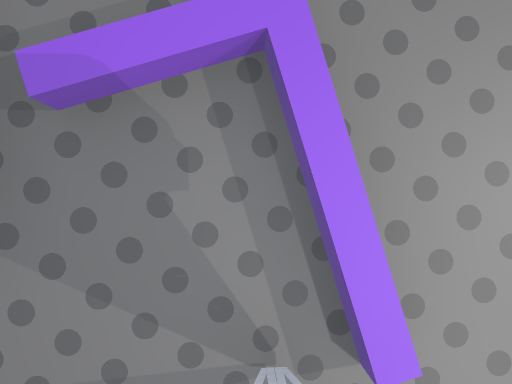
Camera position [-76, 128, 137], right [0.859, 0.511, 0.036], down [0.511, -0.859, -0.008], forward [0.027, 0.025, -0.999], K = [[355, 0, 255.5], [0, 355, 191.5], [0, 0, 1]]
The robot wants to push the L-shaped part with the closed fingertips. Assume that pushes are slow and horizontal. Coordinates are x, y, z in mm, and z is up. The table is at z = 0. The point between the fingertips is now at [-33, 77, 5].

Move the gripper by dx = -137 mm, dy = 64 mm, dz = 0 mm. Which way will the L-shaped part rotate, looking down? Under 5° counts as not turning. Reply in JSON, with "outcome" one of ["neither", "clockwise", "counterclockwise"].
{"outcome": "clockwise"}
